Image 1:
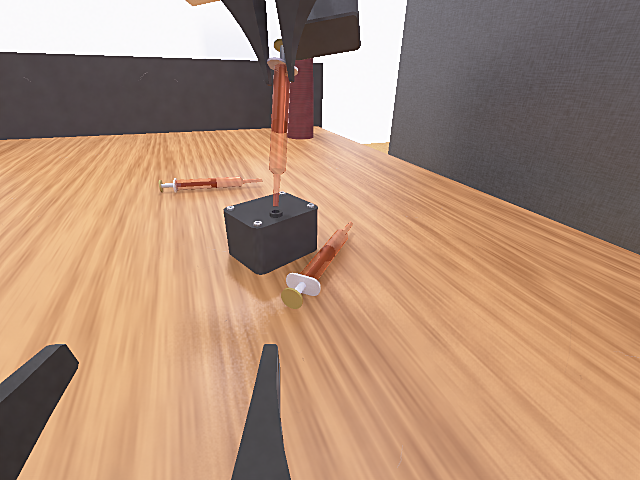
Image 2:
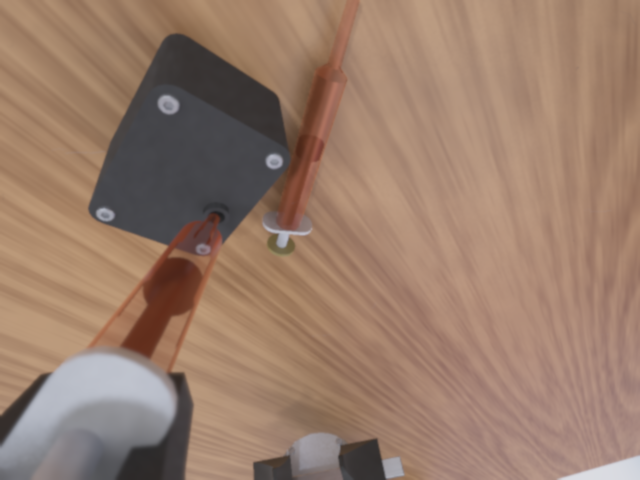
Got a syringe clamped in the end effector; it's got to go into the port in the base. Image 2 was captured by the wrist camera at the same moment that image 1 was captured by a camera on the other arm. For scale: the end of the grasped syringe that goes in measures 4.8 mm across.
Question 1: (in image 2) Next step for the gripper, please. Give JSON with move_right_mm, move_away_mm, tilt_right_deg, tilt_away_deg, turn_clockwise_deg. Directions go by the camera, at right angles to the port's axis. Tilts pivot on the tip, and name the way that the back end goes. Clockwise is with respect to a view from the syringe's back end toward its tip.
{"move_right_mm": 0.9, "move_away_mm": 2.0, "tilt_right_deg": 7, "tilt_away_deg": 29, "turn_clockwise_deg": 0}
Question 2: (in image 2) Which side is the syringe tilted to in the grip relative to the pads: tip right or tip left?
Left
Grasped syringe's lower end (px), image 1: (275, 206)
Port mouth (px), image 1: (275, 211)
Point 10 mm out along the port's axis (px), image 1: (275, 197)
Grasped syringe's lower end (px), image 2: (213, 219)
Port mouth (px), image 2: (216, 217)
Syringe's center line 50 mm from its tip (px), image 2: (180, 275)
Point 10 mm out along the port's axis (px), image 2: (215, 238)
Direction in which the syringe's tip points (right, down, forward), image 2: [-0.11, -0.28, 0.95]
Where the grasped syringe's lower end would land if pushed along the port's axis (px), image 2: (213, 213)
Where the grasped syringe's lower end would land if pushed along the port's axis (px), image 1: (275, 210)
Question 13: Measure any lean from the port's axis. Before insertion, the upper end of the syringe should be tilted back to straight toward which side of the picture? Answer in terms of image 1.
Left
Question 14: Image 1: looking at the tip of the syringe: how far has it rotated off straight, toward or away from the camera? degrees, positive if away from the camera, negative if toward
-29°
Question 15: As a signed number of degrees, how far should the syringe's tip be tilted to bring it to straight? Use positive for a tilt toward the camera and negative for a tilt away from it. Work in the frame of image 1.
-29°
